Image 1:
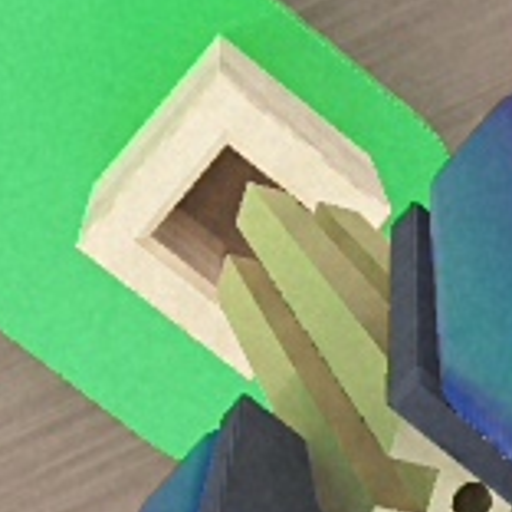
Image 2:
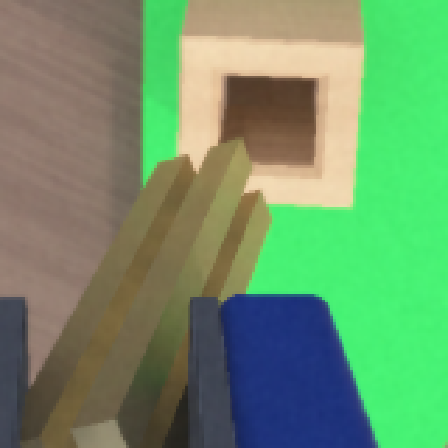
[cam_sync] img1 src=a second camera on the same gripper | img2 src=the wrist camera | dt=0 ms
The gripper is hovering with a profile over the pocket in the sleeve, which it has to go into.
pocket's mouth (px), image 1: [235, 229]
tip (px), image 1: [286, 252]
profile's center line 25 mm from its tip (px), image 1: [342, 327]
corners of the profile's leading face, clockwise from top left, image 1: [248, 181], [358, 211], [325, 322], [214, 294]
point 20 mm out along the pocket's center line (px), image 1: [238, 290]
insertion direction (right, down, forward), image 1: [-0.11, -0.13, 0.98]
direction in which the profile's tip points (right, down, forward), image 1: [-0.23, -0.07, 0.97]
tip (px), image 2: [214, 190]
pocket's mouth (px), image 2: [267, 124]
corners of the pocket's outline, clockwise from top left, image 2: [221, 77], [319, 81], [313, 171], [217, 166]
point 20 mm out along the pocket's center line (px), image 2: [263, 195]
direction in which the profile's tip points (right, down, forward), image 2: [0.23, -0.37, 0.90]
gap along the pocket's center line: 21 mm
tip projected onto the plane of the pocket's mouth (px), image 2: [223, 115]
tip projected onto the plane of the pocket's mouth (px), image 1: [277, 192]
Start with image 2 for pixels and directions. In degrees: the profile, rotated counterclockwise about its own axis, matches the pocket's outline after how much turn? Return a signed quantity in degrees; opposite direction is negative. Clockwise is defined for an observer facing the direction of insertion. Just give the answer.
-23
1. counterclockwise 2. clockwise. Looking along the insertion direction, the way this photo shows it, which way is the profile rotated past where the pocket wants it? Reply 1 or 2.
1
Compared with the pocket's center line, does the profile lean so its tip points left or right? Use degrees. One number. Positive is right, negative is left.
7
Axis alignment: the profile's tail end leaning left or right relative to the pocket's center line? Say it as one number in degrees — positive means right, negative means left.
-7
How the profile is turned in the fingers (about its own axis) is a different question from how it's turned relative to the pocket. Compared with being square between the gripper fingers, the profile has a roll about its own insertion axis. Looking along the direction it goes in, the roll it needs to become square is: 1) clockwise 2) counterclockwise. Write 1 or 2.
1
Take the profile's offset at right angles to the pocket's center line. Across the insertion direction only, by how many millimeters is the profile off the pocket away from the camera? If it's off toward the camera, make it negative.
-1 mm
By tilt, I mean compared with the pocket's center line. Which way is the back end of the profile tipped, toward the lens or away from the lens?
Toward the lens
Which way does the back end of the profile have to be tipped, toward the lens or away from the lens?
Away from the lens
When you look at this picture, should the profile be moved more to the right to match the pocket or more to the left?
right
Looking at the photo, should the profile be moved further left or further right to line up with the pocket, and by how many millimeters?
Further right, 5 mm
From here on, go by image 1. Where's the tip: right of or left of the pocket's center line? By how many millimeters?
4 mm right
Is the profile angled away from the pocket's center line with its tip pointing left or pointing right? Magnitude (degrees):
7° left
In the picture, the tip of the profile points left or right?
left
